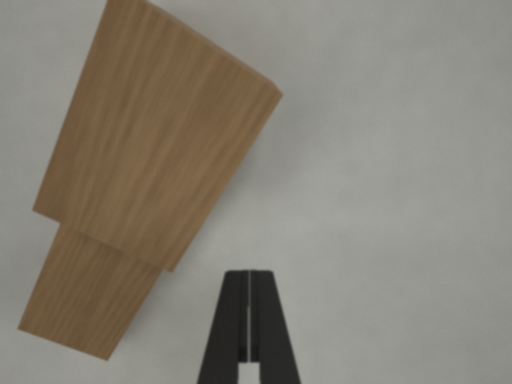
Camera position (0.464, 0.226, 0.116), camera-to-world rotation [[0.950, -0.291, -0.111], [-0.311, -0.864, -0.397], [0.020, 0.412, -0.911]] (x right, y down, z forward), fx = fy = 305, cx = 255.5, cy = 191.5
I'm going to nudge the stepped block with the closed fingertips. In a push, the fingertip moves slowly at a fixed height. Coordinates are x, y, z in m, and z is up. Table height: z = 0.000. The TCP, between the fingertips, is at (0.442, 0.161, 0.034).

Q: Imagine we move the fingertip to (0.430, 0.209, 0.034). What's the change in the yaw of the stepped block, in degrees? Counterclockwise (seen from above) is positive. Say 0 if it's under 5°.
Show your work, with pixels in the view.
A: The push goes from (249, 275) to (153, 157).
In the view, it goes mostly up.
The center of mass is at (142, 188). Projected to the push's height, it's at (122, 213).
The push's line passes right of the center of mass.
Pushing up, right of the center of mass, turns it counterclockwise.
Answer: 21

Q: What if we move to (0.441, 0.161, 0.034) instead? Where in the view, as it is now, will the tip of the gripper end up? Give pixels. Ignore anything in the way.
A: (245, 276)
